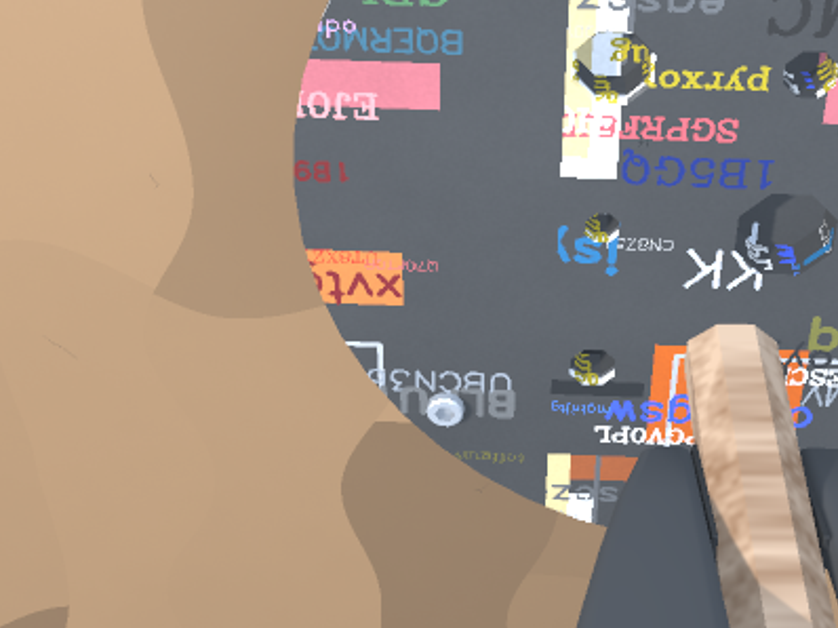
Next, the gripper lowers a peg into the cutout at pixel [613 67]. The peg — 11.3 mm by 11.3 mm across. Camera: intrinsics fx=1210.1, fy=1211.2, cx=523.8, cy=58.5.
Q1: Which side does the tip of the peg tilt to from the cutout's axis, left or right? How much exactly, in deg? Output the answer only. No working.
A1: 0°

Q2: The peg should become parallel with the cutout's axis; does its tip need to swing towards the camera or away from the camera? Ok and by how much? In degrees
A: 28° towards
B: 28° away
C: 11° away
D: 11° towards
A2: C

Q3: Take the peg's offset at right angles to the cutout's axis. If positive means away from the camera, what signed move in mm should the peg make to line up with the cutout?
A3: -17.8 mm

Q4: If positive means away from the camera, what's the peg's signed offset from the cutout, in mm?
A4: +17.8 mm

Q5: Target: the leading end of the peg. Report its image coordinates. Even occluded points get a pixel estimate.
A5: [729, 348]

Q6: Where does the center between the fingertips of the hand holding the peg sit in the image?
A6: [742, 461]

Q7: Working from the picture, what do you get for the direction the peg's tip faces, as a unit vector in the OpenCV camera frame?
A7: [0.00, -0.63, 0.78]

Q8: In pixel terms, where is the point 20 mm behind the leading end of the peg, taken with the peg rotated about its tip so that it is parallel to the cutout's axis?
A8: [750, 469]

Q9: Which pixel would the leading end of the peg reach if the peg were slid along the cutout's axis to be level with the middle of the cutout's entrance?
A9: [694, 154]
